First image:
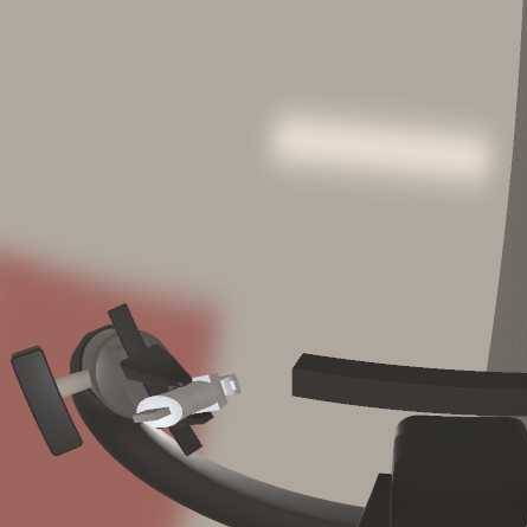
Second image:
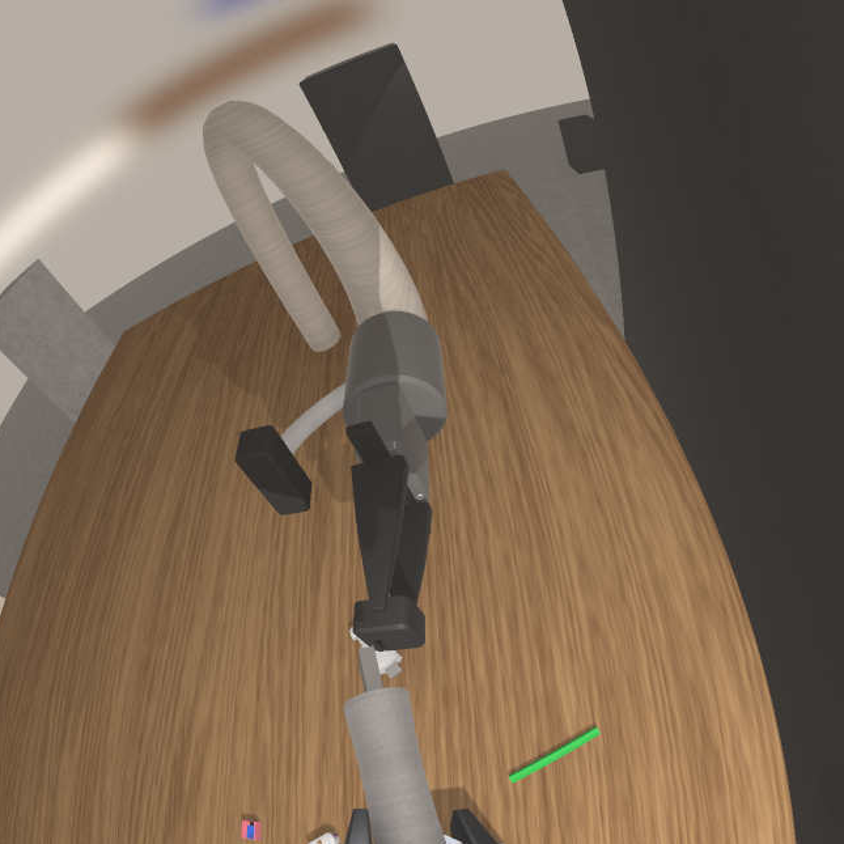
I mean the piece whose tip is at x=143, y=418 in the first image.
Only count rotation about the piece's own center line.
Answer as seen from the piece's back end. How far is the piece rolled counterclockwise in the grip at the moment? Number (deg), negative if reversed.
4

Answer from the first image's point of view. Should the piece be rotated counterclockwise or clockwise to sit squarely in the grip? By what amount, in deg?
counterclockwise, 4°

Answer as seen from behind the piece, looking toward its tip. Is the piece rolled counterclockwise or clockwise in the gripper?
counterclockwise
